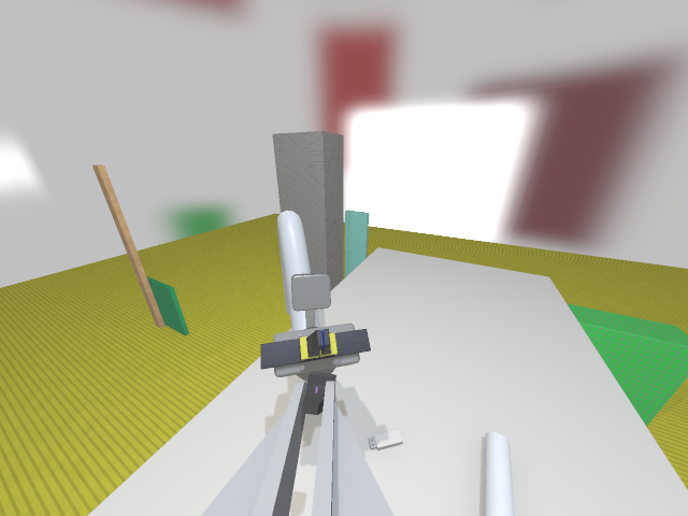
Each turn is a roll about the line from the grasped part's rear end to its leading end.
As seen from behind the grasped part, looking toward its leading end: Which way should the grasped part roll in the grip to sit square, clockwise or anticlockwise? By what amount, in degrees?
anticlockwise, 7°
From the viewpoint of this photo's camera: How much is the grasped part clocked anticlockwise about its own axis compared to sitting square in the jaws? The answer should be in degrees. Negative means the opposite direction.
-7
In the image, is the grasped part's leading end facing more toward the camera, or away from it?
away
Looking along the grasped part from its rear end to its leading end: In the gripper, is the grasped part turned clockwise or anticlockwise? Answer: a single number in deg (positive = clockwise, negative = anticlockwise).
7
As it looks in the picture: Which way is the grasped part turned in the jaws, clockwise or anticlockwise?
clockwise
